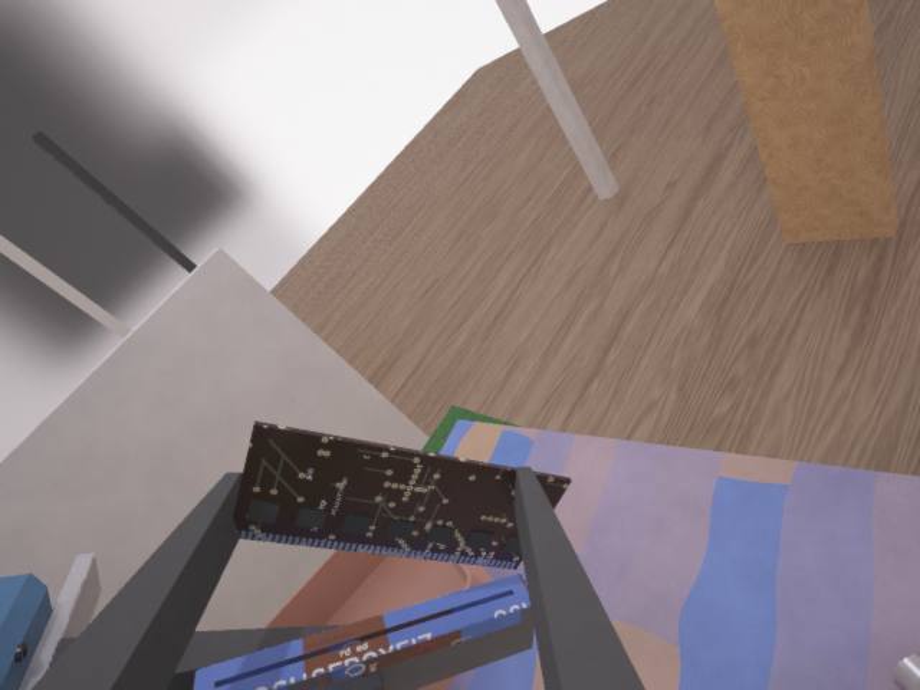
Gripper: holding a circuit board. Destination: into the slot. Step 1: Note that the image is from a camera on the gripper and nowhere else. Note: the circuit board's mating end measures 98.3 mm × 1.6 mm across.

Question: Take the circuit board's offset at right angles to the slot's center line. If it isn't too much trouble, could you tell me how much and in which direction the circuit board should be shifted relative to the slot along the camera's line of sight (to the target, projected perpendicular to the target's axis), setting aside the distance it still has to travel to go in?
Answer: 11.7 mm toward the camera
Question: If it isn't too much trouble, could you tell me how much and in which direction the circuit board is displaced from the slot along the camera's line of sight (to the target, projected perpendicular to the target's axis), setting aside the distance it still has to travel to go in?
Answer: 11.7 mm away from the camera
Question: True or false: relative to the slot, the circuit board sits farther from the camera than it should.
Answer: True
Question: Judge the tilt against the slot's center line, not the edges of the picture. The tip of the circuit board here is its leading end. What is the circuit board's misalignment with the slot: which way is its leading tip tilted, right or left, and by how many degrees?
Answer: Left, 19.8 degrees
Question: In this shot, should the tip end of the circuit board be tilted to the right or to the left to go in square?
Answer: It should be tilted to the right.
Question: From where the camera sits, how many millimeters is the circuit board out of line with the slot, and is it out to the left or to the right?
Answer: 5.3 mm, to the right
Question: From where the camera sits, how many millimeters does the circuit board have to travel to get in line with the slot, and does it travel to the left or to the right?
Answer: 5.3 mm, to the left
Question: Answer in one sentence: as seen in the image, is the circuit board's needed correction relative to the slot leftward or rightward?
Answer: Its needed correction is leftward.
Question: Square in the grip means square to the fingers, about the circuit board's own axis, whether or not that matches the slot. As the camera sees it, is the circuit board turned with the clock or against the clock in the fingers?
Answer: against
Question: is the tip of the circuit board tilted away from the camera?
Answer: yes
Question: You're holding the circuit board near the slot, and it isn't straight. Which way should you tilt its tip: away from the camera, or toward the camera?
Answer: toward
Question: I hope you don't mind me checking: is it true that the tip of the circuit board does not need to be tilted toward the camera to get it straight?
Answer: No
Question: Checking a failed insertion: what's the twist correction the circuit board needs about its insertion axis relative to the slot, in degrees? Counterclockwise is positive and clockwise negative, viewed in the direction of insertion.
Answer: 9.3°
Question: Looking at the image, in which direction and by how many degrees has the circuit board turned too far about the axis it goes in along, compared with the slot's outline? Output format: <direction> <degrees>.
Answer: clockwise 9.3
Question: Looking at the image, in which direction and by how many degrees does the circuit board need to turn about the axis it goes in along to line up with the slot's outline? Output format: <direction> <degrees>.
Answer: counterclockwise 9.3
